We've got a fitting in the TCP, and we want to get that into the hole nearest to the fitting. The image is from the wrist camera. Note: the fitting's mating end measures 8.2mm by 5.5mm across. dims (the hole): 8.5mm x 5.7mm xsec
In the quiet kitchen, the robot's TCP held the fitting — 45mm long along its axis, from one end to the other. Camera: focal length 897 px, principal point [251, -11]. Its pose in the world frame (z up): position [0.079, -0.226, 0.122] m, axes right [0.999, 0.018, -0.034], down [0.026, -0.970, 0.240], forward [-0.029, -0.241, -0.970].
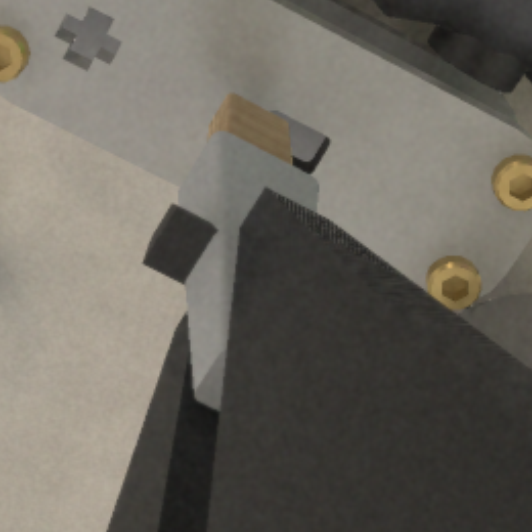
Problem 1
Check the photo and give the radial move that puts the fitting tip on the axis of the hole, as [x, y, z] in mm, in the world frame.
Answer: [5.1, -3.8, 0.0]
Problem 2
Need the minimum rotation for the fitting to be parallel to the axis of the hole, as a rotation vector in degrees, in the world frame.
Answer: [-1, -2, 0]
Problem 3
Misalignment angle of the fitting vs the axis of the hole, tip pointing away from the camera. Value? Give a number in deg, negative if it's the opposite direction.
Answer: -1
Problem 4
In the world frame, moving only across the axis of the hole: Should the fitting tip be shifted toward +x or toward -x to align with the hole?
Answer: +x
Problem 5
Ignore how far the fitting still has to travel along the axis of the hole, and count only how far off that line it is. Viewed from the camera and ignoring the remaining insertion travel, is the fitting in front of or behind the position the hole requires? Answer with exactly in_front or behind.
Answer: in_front
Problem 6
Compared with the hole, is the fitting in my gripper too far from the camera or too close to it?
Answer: It's too close to the camera.
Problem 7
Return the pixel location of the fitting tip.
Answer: [248, 124]
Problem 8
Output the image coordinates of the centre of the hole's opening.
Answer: [291, 142]
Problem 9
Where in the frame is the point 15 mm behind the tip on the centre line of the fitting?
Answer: [248, 185]
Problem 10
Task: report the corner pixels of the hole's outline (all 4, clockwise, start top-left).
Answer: [271, 107], [333, 139], [310, 177], [249, 146]
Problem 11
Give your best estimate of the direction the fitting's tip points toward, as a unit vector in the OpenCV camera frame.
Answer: [0.00, -0.26, 0.96]
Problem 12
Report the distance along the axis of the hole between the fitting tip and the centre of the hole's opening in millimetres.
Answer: 3.9 mm
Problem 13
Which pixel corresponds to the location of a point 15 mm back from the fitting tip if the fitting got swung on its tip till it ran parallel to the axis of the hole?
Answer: [243, 182]
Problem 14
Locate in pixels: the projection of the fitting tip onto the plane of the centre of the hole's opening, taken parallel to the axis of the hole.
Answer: [250, 112]
